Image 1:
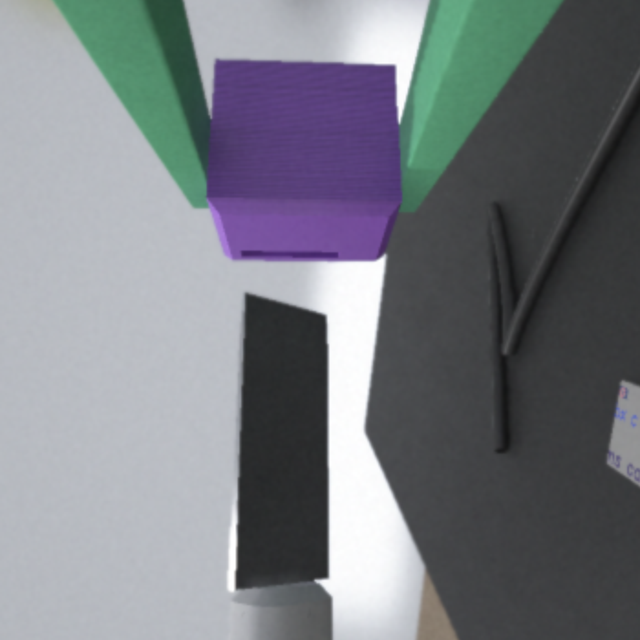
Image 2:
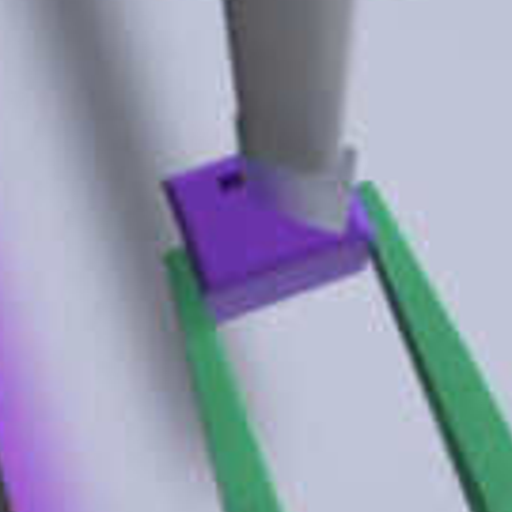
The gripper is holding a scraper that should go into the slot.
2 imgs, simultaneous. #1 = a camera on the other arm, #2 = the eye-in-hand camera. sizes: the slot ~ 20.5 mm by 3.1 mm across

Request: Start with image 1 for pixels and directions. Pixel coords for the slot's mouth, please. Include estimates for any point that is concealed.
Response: (290, 254)
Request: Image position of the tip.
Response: (287, 304)
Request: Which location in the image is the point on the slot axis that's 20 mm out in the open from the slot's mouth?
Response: (288, 346)
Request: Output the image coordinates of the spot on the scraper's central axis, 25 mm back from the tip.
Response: (285, 448)
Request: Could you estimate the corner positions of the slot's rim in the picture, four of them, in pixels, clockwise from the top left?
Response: (240, 250), (339, 252), (338, 258), (241, 256)
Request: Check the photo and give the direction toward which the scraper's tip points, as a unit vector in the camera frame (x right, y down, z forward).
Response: [0.00, -0.96, 0.28]
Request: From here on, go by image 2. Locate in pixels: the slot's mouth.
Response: (268, 168)
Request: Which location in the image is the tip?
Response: (295, 218)
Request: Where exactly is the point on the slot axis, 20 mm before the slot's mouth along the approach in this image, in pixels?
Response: (265, 134)
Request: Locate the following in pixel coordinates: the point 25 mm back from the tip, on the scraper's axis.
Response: (295, 176)
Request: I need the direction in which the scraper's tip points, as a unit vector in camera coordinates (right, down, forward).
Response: [-0.03, 0.25, 0.97]
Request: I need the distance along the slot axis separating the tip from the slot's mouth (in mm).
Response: 16.5 mm
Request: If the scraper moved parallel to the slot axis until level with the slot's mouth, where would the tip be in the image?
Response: (296, 241)
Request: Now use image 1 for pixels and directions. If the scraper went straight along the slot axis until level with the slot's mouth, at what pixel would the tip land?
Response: (289, 219)
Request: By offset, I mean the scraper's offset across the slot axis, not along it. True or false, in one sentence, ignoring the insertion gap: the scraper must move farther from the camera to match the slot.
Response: True, it must move farther from the camera.
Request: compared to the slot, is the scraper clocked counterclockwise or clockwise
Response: clockwise
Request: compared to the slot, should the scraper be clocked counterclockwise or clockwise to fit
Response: counterclockwise
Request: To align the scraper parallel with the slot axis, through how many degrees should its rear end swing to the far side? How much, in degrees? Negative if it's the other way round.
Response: 0
